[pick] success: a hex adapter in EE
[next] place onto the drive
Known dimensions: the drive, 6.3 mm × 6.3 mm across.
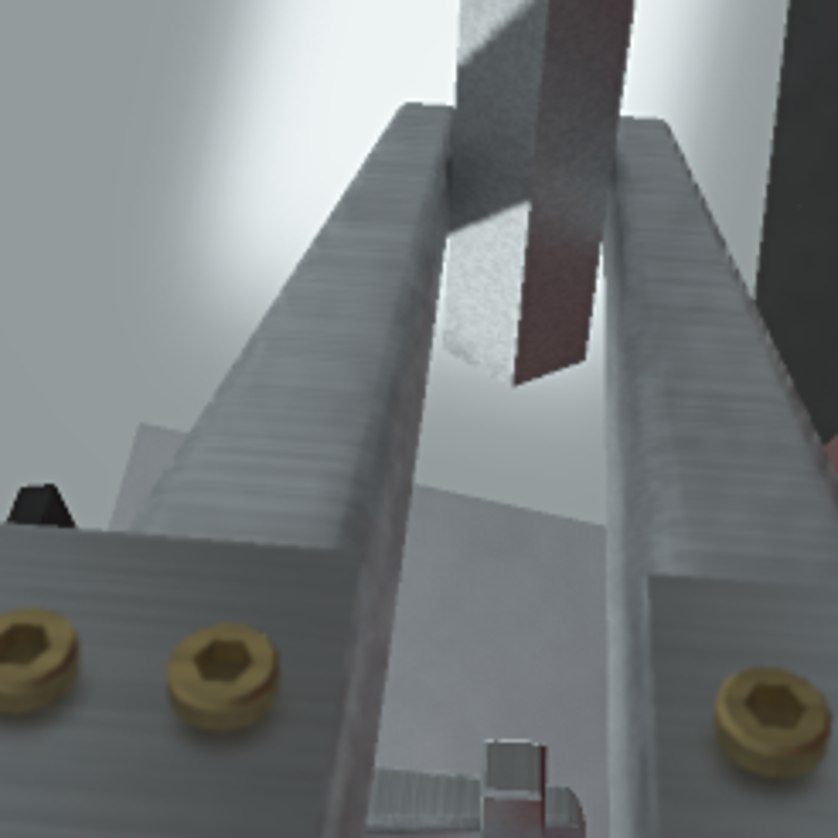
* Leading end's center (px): x=515, y=326
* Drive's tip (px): x=513, y=766
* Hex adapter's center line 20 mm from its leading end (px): x=532, y=142
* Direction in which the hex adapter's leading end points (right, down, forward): [-0.04, 0.75, 0.66]
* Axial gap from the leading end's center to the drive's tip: 56.0 mm
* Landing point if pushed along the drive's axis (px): x=518, y=754
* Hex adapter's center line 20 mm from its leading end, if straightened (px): x=514, y=118
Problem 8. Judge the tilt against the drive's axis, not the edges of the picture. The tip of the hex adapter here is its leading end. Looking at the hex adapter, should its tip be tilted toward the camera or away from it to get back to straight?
toward
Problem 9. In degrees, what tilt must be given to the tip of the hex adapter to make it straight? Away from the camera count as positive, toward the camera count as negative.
-8°
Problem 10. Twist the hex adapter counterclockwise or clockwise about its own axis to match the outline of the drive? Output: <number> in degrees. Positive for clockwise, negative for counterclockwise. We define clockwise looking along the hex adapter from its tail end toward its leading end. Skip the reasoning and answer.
0
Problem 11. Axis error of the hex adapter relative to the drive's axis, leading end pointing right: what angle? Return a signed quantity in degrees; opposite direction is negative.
-4
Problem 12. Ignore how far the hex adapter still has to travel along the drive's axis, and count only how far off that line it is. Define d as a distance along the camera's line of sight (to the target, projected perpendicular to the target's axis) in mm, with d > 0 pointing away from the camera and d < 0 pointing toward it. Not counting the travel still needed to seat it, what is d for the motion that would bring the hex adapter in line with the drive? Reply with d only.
-1.2
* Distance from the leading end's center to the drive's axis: 1.3 mm
